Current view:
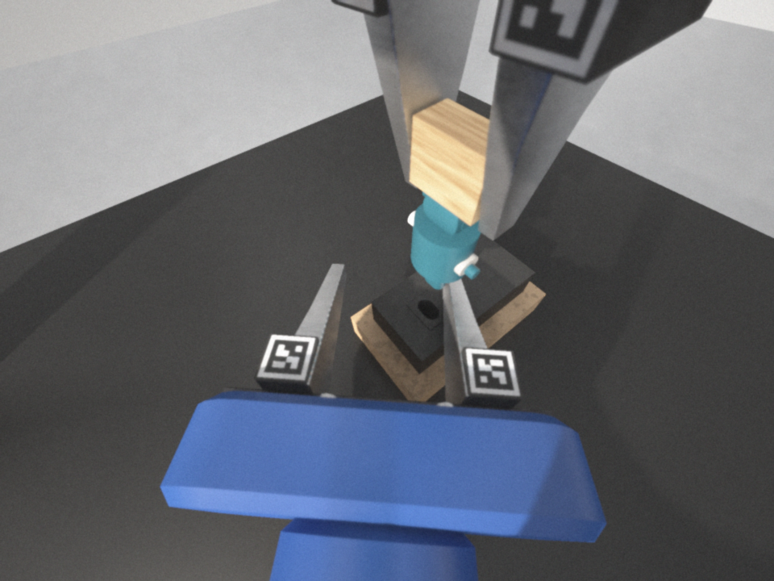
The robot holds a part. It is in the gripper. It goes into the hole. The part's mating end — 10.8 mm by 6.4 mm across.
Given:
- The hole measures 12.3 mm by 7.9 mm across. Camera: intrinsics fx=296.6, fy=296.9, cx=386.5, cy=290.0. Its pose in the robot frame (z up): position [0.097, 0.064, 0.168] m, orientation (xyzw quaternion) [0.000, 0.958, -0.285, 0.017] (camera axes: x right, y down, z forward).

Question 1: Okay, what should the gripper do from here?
Roll the part 2° clockwise, as seen from its tail end. Move the part 0.6 mm to the left and 7.9 mm toward the viewer. Then push it straight in.

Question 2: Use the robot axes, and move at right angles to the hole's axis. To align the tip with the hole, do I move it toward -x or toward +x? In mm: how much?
+x, 2.2 mm

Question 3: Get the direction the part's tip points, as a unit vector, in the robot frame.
[0.01, -0.03, -1.00]

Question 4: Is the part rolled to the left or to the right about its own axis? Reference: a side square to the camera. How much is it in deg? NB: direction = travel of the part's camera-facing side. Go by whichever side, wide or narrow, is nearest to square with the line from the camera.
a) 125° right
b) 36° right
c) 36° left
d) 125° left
c

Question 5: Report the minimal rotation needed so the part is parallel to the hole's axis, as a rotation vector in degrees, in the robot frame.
[1, 1, 0]

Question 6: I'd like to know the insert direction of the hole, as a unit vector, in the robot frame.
[0.00, 0.00, -1.00]
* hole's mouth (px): (428, 309)
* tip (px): (434, 281)
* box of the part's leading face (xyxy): [425, 273, 444, 289]
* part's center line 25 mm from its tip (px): (441, 246)
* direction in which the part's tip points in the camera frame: [0.02, 0.53, 0.85]
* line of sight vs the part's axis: 34°
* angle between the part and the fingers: 3°
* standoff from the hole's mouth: 13.1 mm
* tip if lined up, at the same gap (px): (431, 294)
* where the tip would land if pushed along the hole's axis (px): (432, 295)
